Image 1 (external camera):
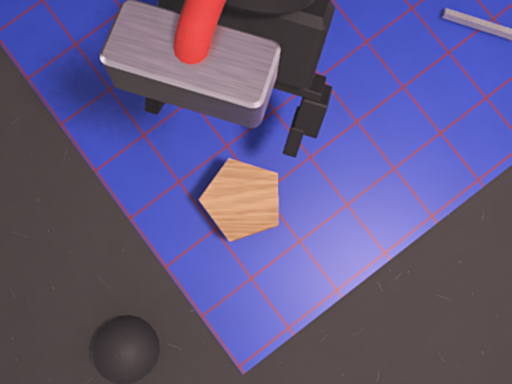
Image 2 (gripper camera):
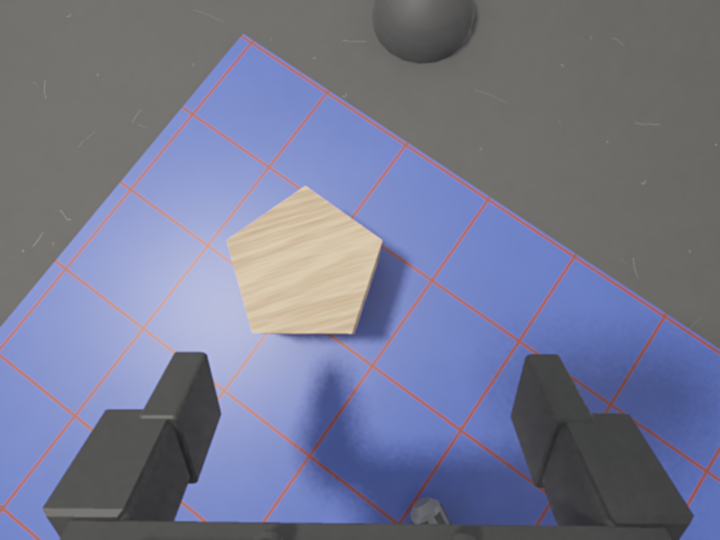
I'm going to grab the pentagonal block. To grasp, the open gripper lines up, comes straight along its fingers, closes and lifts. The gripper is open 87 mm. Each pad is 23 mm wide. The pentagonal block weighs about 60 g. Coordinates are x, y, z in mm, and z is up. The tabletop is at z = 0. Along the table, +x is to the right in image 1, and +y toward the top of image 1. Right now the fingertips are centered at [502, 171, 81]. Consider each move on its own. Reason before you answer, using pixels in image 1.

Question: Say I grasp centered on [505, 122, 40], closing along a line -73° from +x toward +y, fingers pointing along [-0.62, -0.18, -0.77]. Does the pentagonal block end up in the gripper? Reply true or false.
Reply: Open fingertips: [215, 145] and [248, 256]
Their height above the table: 40 mm
Way in: clear.
The fingers overlap it by 8 mm from their tips.
Width at the pads: 59 mm
Once gripped, the pads press on it head-on.
Weight: about 60 g
Center of mass: [243, 201]
The pads can hold that.
Answer: true

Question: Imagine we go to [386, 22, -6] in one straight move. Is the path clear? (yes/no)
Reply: Path of the gripper's tip: [224, 123] to [88, 327]
Height above the table: 81 mm to -6 mm
After 82 mm, a finger hits the pentagonal block at [227, 219].
Answer: no

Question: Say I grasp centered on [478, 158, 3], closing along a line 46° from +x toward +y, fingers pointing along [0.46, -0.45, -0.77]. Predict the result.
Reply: Open fingertips: [163, 198] and [238, 123]
Their height above the table: 3 mm
Way in: a finger hits the table at [233, 107].
Answer: A finger hits the table on the way in.

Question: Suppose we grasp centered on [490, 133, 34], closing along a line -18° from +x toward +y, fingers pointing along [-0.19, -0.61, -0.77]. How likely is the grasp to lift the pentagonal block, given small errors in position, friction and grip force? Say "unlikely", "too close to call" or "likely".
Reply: Open fingertips: [158, 169] and [267, 203]
Their height above the table: 34 mm
Way in: a finger hits the pentagonal block at [277, 179].
Answer: unlikely

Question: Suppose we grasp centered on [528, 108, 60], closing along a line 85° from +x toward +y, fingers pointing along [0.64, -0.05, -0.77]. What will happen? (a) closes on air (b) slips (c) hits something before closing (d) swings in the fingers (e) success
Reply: Open fingertips: [257, 279] and [267, 157]
Their height above the table: 60 mm
Way in: clear.
Between the pads: nothing. They close 19 mm short of it.
Answer: a
